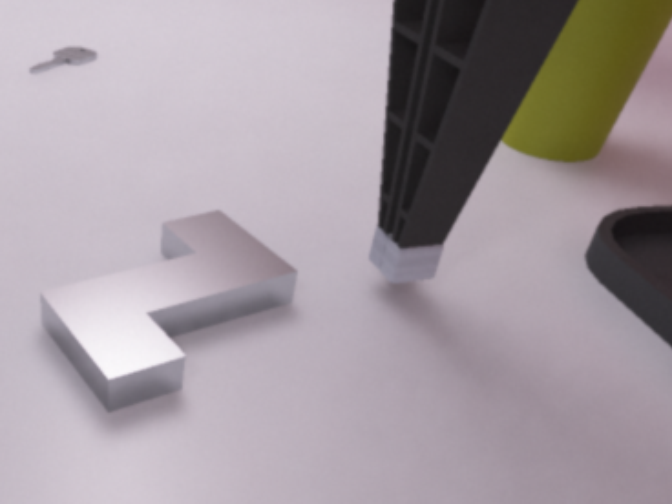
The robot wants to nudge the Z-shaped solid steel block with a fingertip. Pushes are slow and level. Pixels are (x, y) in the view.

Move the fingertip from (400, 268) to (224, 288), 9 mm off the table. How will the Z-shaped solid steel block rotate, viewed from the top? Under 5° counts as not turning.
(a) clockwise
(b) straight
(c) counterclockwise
b
